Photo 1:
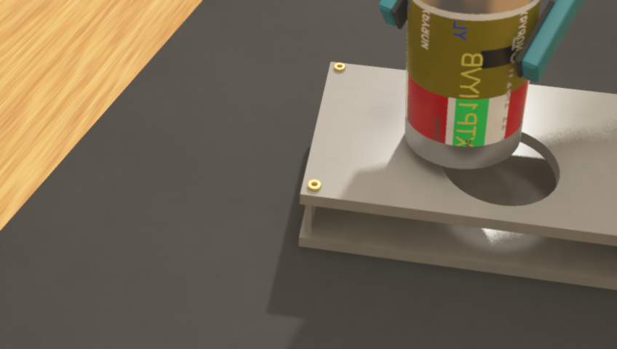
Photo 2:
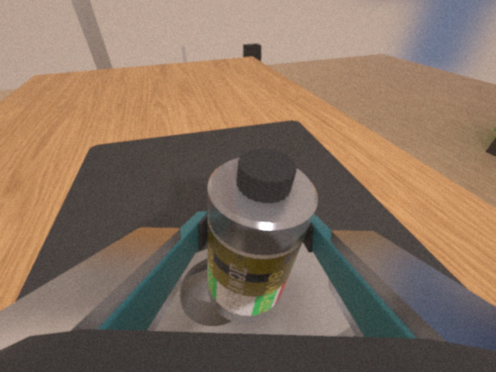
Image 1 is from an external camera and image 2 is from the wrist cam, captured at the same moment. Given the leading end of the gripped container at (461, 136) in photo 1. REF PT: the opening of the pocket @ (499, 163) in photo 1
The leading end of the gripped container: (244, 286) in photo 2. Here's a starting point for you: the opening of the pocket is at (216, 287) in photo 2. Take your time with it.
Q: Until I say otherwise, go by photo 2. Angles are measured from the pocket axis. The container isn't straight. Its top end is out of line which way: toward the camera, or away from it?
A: toward
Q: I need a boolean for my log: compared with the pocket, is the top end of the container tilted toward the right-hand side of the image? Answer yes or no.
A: yes
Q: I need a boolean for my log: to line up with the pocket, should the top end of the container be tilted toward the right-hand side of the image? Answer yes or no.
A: no
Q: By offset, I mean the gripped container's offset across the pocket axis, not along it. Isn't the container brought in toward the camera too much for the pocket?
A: Yes
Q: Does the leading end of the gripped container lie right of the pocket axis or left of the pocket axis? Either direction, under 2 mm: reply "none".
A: right
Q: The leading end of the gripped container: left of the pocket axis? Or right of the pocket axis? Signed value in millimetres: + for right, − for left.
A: 21
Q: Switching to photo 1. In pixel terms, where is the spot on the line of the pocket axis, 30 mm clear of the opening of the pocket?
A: (513, 113)
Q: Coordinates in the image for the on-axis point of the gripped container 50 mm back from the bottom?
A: (469, 43)
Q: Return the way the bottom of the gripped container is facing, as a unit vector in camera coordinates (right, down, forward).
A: [0.07, 0.76, 0.65]
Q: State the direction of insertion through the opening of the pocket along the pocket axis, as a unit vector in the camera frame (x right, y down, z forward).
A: [-0.02, 0.71, 0.70]
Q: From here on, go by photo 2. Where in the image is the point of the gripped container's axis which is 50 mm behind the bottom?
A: (252, 244)
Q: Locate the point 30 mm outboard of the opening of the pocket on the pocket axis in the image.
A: (212, 264)
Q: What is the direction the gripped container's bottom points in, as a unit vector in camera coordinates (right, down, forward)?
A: [-0.11, 0.77, 0.63]
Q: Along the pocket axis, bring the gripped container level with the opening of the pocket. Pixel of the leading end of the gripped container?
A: (244, 289)
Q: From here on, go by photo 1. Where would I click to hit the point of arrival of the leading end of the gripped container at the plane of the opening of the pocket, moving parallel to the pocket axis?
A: (459, 143)
